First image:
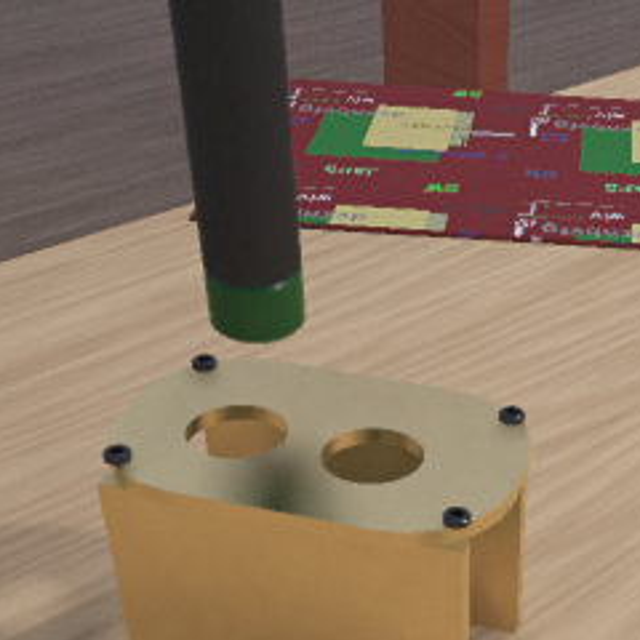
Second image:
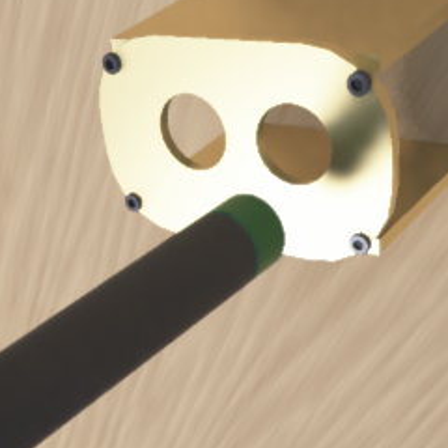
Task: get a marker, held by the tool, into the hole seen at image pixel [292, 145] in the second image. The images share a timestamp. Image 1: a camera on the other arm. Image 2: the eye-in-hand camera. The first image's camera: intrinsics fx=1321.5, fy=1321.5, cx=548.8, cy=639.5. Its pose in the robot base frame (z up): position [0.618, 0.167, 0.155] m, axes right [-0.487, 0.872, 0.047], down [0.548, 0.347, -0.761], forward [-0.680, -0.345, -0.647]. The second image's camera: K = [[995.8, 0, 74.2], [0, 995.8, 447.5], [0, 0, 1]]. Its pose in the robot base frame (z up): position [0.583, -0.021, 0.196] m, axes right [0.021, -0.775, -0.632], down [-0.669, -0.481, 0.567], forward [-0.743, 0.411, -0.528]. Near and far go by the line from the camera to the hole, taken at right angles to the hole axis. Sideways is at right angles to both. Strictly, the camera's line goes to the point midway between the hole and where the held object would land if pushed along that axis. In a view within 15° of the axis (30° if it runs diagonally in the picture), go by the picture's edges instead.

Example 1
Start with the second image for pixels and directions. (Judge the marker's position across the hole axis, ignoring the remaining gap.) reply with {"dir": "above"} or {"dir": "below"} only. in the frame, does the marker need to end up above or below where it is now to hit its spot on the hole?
{"dir": "above"}
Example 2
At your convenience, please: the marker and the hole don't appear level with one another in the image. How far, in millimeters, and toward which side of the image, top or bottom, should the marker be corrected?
Toward the top, 7.1 mm
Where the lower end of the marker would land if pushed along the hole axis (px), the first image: (266, 399)
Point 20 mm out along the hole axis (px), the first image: (221, 307)
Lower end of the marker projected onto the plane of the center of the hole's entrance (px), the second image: (292, 196)
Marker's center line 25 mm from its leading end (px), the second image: (167, 291)
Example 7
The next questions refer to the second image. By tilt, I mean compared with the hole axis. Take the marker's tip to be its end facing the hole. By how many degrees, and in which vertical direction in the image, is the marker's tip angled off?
3° down
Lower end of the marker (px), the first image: (258, 323)
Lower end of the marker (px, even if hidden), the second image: (254, 228)
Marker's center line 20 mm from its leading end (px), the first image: (245, 194)
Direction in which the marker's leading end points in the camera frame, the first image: [-0.06, 0.73, 0.69]
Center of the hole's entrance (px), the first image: (237, 431)
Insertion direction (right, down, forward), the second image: [0.63, -0.57, 0.53]
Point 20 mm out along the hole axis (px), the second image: (230, 194)
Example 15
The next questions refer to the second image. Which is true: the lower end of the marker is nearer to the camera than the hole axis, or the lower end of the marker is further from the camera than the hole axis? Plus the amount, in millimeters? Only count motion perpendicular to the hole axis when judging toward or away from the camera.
Further, 6.8 mm
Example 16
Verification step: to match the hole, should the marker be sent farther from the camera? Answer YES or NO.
NO
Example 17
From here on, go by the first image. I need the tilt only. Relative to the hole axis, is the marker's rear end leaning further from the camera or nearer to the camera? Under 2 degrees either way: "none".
Nearer
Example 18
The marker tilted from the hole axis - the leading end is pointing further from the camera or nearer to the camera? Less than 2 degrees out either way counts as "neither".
Further
